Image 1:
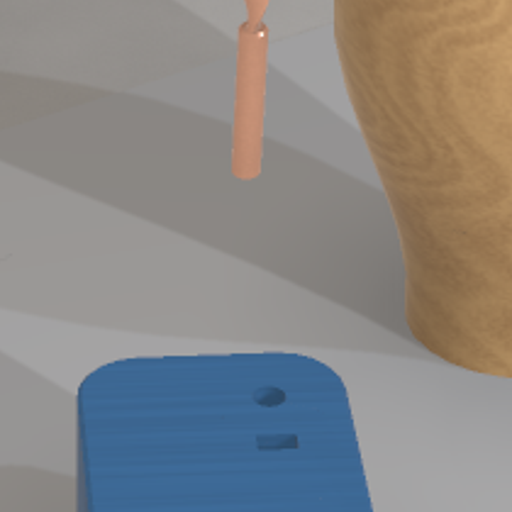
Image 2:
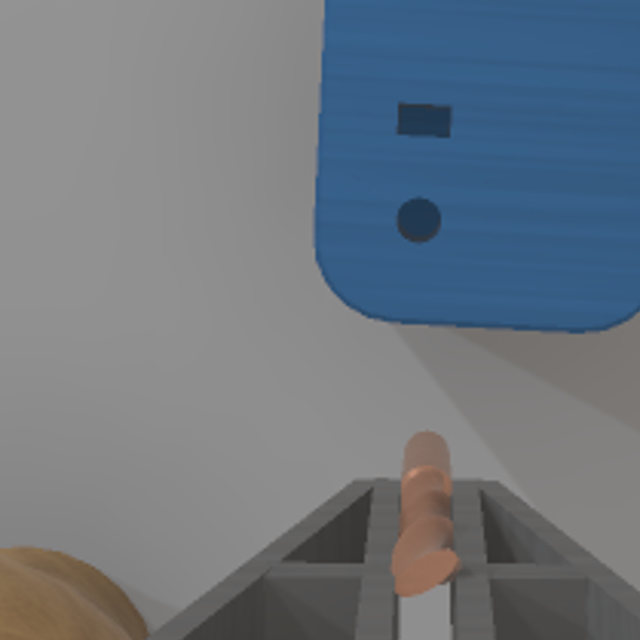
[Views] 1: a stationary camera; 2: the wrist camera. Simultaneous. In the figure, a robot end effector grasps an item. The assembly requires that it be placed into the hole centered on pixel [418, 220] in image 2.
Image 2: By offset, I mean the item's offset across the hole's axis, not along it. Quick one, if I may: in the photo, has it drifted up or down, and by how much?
Down, 24.4 mm
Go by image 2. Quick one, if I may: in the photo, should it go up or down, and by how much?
Up, 24.4 mm
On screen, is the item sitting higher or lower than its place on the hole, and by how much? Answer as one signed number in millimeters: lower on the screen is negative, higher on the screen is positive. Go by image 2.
-24.4 mm
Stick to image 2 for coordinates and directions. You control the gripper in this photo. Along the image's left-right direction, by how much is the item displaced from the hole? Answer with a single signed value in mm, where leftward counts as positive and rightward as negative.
-1.0 mm
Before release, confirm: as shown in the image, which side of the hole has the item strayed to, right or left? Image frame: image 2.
Right
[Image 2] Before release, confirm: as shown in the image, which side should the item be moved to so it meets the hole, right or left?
Left
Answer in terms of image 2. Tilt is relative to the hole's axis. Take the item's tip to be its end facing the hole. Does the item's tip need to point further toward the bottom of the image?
No
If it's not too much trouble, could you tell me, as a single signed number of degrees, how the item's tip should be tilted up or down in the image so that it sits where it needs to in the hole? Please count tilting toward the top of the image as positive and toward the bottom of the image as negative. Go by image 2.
+4°
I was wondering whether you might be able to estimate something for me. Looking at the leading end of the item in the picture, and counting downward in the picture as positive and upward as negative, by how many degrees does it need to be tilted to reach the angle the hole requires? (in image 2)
-4°
